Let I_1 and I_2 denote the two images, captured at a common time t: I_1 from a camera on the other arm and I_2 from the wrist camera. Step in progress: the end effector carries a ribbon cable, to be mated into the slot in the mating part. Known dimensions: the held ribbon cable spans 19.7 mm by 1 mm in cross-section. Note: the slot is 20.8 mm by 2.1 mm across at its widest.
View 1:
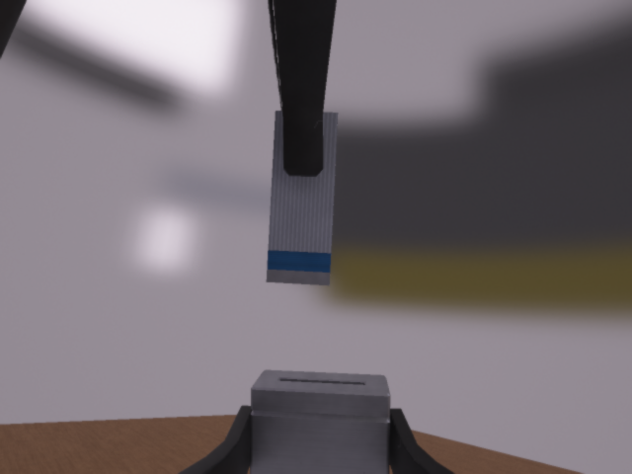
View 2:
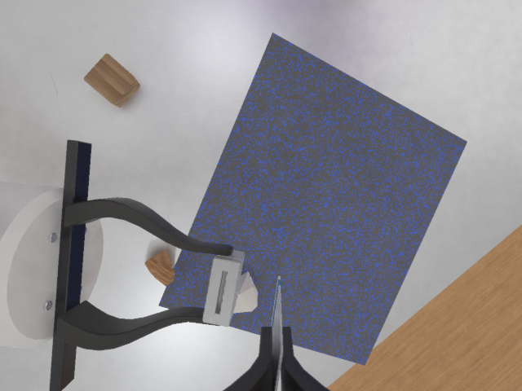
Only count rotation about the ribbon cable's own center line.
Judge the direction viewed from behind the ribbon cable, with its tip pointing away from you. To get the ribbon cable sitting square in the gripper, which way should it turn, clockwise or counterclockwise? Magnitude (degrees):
9 degrees counterclockwise
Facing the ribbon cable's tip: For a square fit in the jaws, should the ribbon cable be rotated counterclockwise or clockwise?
Clockwise
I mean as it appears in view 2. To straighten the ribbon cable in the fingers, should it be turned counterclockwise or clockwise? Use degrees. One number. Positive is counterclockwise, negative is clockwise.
9
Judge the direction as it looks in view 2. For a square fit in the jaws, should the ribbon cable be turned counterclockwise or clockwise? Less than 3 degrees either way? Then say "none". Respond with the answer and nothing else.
Counterclockwise
